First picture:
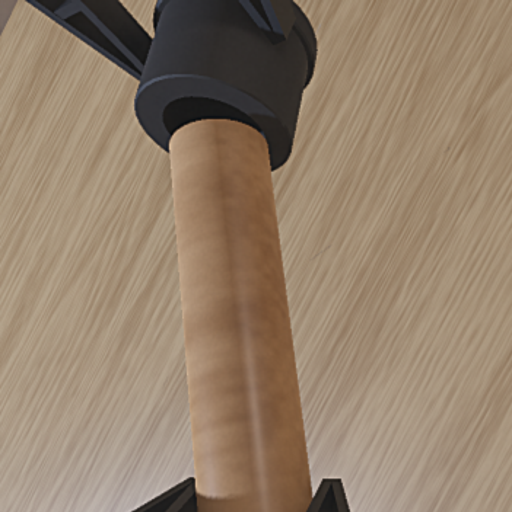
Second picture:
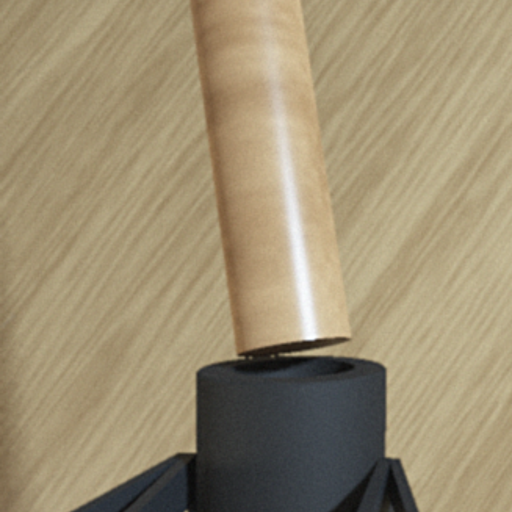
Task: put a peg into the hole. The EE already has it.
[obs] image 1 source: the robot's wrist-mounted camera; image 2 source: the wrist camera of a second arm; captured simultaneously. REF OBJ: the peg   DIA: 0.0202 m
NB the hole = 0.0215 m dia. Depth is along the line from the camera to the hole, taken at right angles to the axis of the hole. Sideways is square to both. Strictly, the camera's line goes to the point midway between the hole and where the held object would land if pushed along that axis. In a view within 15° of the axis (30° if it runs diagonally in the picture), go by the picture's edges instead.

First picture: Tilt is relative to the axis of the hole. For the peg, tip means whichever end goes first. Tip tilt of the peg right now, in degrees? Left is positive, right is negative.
+15.2°

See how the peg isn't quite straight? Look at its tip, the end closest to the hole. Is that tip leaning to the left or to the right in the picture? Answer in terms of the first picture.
Left

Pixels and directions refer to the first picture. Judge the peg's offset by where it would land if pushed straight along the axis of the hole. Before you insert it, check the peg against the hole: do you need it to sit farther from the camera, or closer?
Closer

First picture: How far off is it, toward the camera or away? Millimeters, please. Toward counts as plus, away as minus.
-0.8 mm

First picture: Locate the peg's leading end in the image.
x=219, y=149

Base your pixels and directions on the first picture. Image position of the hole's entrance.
x=215, y=131

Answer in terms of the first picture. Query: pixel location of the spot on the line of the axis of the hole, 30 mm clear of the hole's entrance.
x=185, y=251

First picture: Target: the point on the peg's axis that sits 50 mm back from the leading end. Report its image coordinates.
x=242, y=364

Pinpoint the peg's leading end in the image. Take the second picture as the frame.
x=295, y=347

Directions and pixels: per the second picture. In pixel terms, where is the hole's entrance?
x=294, y=367

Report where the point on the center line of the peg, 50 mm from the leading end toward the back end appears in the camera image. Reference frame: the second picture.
x=258, y=87

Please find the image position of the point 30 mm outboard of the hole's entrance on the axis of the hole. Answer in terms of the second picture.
x=295, y=199

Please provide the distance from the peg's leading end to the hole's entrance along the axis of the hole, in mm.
3.4 mm

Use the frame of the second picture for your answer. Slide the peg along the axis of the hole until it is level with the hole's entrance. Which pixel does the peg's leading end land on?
x=295, y=365

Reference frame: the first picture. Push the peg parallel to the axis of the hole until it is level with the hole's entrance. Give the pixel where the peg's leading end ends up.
x=222, y=136

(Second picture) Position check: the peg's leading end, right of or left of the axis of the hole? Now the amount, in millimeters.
right, 0.1 mm
